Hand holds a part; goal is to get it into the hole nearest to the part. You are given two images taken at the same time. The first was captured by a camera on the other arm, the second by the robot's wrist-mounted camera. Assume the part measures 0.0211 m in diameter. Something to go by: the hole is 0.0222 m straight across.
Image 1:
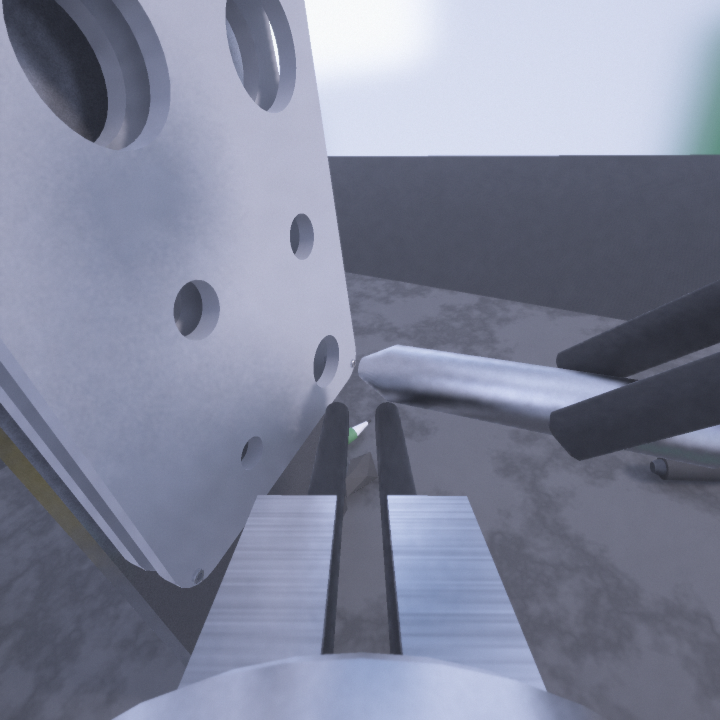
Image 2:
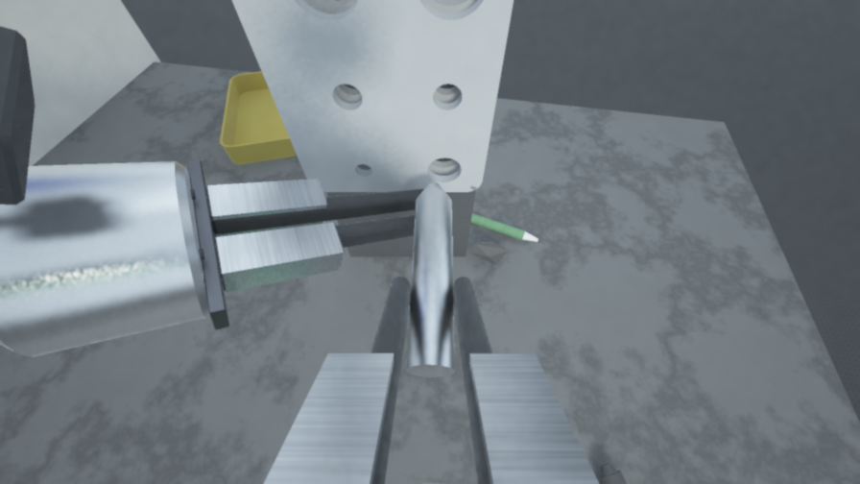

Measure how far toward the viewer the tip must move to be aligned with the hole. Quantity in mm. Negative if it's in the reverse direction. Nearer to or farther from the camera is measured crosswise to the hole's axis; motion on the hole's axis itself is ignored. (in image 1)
-9.0

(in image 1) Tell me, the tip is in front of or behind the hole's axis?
in front

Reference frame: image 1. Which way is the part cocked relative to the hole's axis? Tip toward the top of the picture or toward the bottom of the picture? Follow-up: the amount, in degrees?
up, 0.4°

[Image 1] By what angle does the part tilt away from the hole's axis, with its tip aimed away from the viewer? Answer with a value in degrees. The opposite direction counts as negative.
+1.0

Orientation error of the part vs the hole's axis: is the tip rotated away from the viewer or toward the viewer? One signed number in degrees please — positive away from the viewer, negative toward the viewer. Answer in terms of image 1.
+1.0

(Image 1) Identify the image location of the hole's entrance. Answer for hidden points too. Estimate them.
(326, 361)

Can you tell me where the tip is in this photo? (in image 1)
(362, 367)

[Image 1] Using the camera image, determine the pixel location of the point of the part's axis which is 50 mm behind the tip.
(499, 391)

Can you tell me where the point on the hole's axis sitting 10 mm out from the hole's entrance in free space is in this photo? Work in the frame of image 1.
(348, 364)

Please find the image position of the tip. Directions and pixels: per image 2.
(434, 187)

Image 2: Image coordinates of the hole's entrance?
(444, 170)

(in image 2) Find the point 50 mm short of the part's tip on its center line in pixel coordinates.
(432, 257)

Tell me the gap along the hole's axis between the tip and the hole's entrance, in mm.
20.2 mm

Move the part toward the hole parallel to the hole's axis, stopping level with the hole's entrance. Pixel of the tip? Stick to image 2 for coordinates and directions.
(434, 164)

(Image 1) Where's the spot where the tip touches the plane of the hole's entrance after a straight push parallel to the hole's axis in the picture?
(316, 359)
